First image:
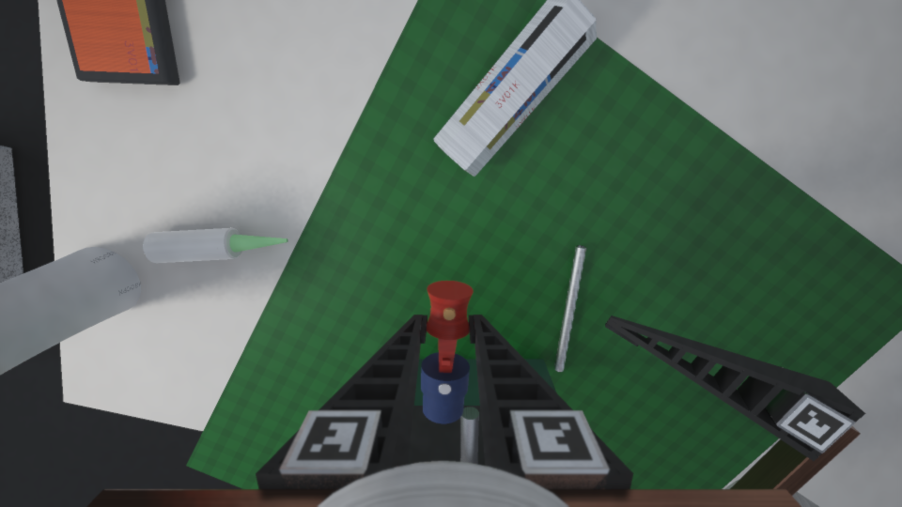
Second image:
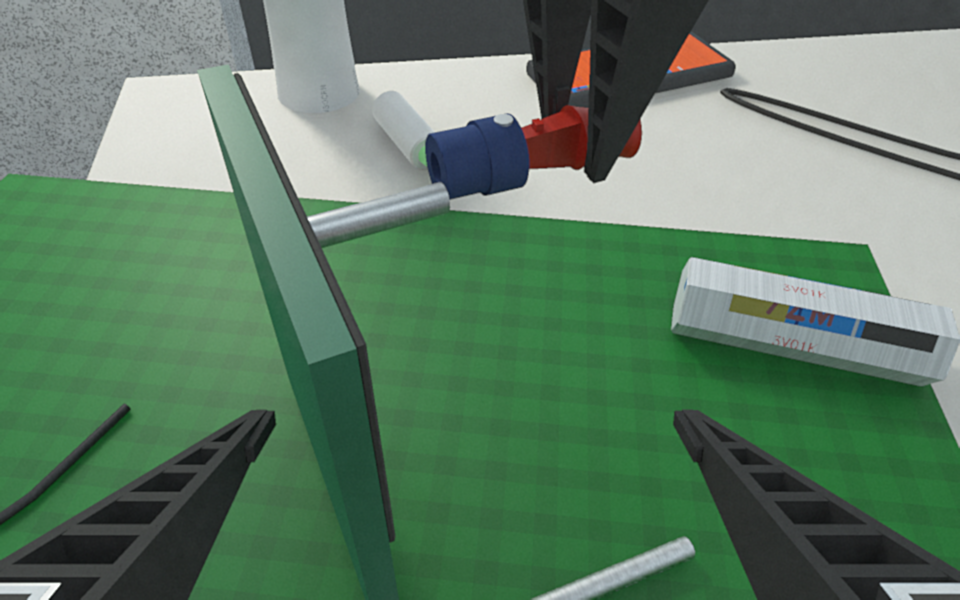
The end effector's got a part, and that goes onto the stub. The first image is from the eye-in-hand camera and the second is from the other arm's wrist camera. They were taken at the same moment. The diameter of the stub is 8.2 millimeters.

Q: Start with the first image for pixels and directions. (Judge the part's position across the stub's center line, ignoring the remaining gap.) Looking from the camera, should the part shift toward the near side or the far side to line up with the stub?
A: Far side
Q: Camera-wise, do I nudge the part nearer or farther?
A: farther
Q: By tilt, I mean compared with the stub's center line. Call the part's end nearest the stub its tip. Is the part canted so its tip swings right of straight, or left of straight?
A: Left
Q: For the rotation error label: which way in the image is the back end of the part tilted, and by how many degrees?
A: Right, 3.2°
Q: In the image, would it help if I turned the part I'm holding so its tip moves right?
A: Yes
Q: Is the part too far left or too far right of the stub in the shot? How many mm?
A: Left, 12 mm
